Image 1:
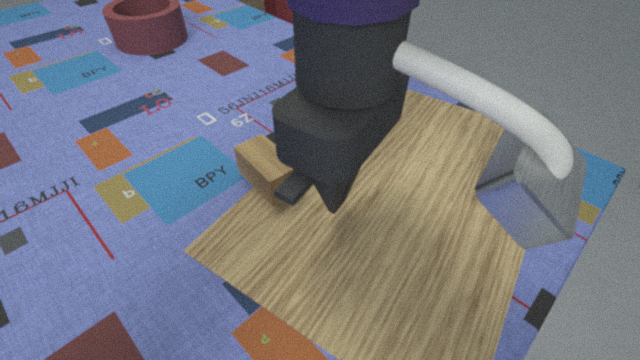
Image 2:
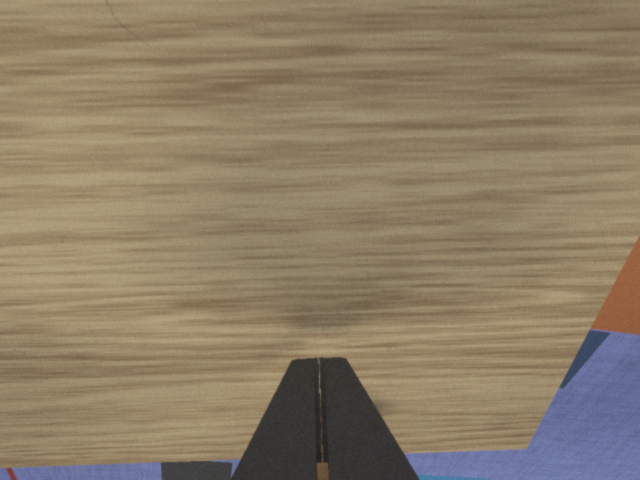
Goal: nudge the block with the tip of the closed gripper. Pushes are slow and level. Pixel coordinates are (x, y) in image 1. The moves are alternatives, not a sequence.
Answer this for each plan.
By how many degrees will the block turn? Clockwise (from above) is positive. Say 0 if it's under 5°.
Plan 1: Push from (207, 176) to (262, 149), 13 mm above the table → 49
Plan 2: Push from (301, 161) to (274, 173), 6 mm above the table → 0
